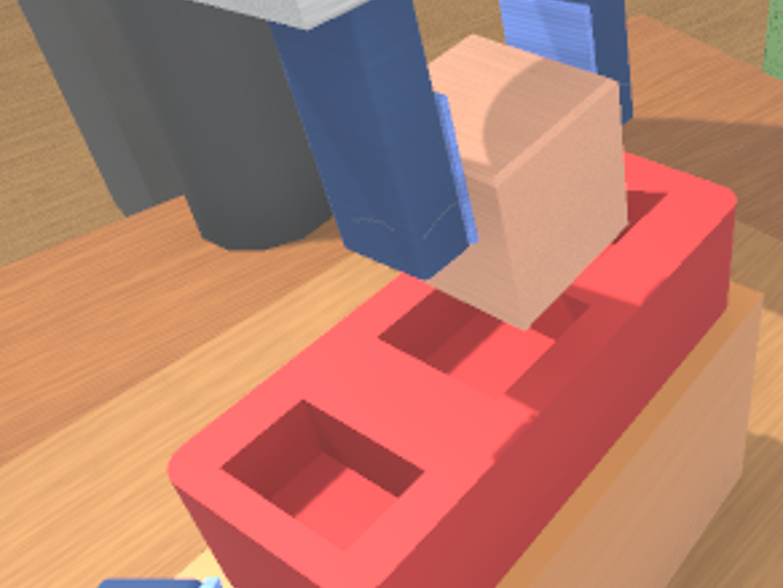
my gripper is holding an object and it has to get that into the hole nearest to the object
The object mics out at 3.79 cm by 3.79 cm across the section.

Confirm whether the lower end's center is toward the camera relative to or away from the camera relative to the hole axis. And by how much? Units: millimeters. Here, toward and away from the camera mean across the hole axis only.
8.8 mm toward
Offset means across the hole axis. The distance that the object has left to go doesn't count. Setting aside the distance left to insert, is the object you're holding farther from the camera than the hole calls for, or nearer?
Nearer
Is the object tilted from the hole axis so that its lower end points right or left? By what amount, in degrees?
3.1° right
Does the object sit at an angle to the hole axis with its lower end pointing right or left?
Right
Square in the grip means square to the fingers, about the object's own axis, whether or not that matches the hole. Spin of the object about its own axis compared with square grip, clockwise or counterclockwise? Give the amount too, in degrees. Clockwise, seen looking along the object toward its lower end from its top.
0.0°
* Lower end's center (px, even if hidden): (511, 248)
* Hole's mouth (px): (485, 321)
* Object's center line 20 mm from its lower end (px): (497, 177)
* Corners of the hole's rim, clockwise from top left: (376, 337), (476, 254), (591, 305), (496, 400)
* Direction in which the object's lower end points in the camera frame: [0.05, 0.70, 0.71]
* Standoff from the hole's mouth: 29.0 mm
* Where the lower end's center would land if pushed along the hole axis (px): (522, 340)
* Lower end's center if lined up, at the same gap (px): (471, 229)
